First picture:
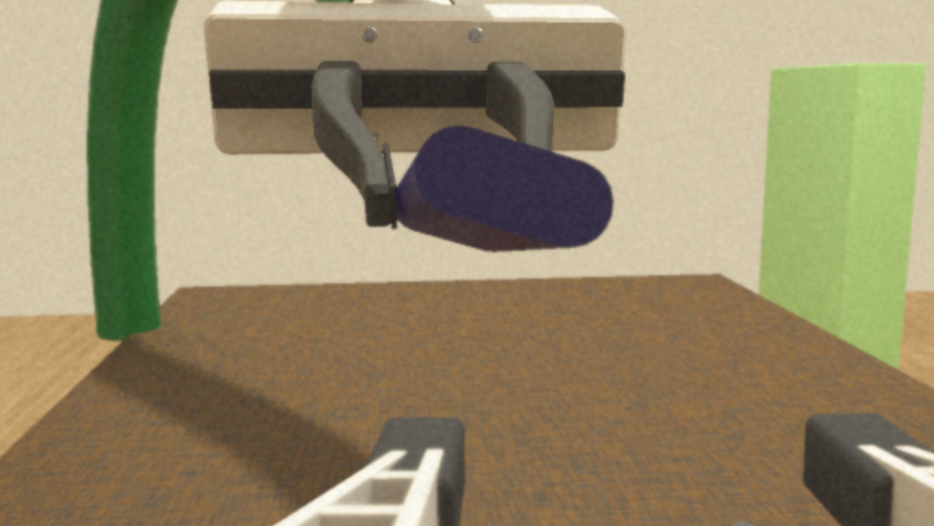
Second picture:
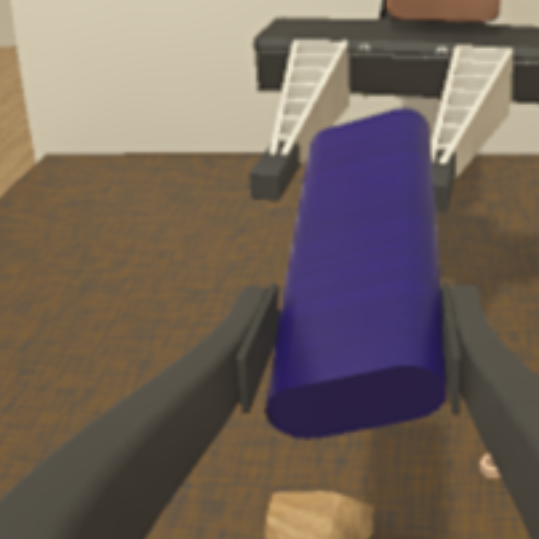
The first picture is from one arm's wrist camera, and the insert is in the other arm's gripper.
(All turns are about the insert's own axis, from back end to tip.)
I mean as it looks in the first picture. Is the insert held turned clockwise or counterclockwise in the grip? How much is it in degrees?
17° clockwise

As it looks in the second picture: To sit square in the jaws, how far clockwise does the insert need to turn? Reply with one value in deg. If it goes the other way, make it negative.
17

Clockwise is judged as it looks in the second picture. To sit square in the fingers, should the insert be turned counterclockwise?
No

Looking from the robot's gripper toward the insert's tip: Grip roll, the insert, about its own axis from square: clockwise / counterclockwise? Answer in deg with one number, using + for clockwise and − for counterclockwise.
-17
